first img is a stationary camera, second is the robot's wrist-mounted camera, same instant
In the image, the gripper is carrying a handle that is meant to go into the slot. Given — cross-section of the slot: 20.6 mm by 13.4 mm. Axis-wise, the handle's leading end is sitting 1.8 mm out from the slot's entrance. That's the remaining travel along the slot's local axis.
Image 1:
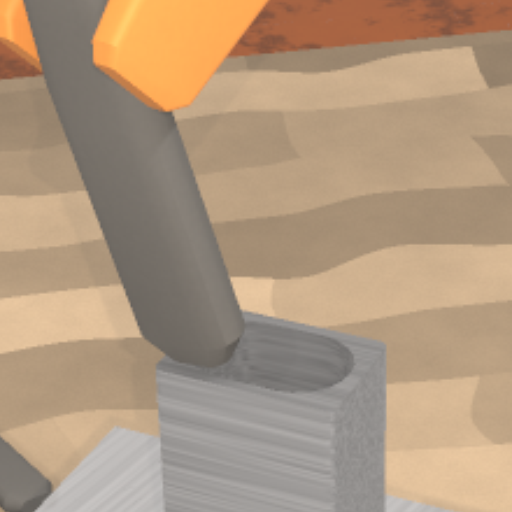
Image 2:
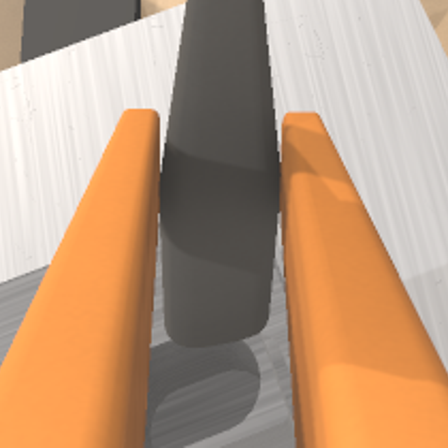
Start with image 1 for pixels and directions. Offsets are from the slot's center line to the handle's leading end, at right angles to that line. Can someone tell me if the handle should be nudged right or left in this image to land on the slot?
It should be nudged right.
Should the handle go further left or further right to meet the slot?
right
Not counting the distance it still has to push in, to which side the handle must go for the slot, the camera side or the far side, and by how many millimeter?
To the far side, 2 mm.
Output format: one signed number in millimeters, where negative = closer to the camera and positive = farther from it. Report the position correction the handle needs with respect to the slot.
2
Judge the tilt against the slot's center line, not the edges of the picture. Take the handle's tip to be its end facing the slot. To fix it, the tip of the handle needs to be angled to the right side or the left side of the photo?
It needs to be angled to the left side.
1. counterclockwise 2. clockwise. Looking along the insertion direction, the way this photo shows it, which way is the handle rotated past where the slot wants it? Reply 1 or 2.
2
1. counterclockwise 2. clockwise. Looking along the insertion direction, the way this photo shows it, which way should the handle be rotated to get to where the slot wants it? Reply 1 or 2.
1
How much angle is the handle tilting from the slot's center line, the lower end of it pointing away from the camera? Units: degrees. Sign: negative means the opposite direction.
4
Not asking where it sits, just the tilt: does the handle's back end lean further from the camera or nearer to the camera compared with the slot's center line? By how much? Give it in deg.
nearer, 4 degrees
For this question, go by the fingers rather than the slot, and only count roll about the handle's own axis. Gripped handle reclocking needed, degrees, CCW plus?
-12°
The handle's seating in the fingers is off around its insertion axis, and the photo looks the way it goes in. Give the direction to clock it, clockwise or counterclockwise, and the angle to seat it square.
clockwise, 12°
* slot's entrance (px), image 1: x=271, y=355
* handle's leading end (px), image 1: x=201, y=353
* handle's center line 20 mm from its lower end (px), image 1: x=152, y=217
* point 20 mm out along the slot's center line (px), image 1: x=267, y=209
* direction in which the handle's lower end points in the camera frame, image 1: [0.28, 0.77, 0.58]
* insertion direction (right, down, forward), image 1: [0.03, 0.84, 0.54]
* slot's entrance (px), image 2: x=185, y=389
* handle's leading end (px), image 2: x=216, y=329
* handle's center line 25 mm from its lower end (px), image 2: x=218, y=243
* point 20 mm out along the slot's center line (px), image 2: x=164, y=363
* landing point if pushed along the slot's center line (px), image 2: x=217, y=332
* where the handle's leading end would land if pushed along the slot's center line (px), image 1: x=202, y=366
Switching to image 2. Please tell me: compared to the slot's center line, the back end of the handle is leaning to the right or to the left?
right
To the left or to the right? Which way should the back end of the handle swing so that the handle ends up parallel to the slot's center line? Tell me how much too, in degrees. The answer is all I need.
left, 7 degrees
